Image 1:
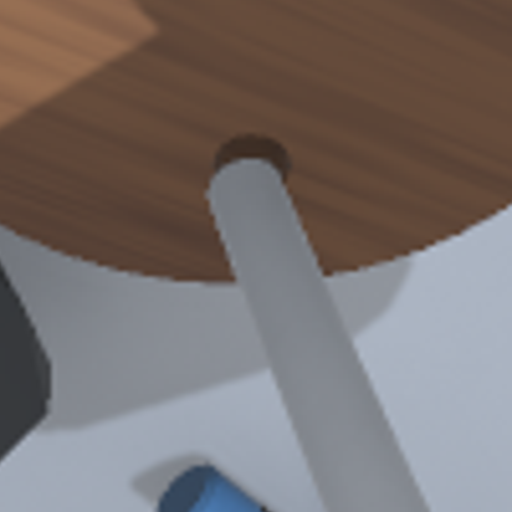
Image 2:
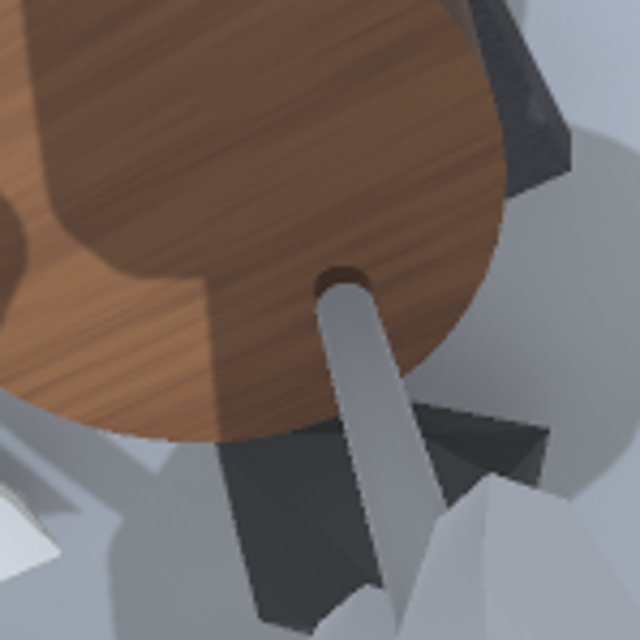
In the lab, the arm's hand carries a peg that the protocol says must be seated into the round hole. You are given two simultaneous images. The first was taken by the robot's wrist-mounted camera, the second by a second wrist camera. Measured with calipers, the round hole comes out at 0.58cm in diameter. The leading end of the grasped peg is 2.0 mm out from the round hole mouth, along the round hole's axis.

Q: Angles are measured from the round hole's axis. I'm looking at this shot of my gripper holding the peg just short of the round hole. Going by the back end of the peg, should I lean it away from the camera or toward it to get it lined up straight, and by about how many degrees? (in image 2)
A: Away from the camera, 12°

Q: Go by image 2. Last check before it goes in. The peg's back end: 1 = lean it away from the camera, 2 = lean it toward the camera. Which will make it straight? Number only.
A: 1

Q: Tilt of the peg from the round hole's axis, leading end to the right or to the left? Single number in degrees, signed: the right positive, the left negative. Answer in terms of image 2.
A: -7

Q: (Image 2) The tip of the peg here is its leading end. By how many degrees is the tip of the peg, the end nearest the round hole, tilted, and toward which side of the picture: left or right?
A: 7° to the left
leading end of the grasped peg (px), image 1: [244, 189]
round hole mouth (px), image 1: [252, 165]
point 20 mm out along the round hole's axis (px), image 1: [254, 365]
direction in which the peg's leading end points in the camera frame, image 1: [-0.39, -0.61, 0.69]
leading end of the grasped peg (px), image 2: [345, 309]
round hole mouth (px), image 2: [342, 289]
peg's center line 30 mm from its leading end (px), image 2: [401, 496]
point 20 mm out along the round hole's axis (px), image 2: [345, 438]
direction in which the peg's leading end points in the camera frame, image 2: [-0.22, -0.36, 0.91]
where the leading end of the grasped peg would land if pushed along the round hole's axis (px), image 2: [345, 296]
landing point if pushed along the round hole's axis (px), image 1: [244, 172]

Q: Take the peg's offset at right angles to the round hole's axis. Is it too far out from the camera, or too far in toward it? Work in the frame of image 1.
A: Too far out from the camera, 0.7 mm.

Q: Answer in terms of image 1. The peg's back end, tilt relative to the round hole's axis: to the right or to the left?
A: right

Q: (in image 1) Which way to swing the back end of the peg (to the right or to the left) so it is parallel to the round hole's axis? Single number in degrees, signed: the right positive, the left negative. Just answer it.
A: -14
